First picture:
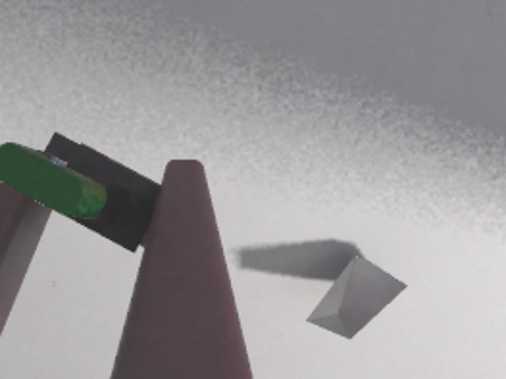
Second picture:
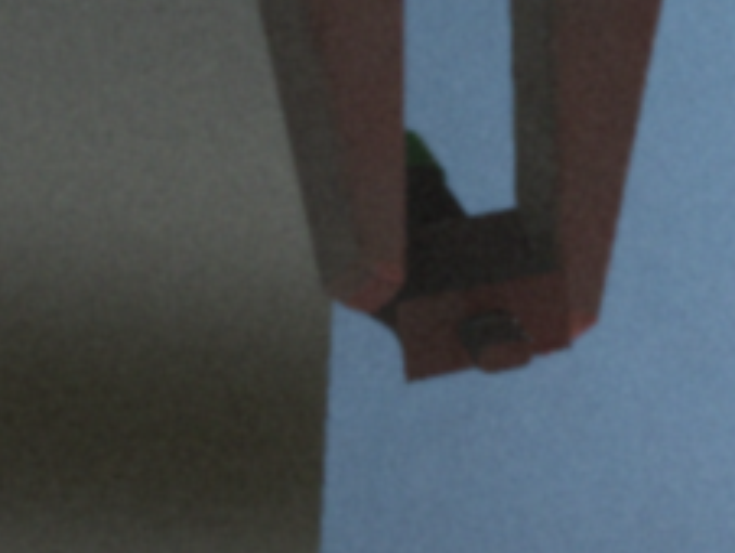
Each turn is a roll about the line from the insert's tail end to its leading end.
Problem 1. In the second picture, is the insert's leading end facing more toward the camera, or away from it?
toward

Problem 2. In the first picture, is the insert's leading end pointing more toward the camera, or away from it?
away

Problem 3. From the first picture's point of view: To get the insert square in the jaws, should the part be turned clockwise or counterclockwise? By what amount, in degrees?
28 degrees counterclockwise

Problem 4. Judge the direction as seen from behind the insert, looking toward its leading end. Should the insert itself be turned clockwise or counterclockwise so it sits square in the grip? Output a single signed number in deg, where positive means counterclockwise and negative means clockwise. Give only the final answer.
28

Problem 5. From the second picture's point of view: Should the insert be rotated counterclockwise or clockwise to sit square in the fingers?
clockwise
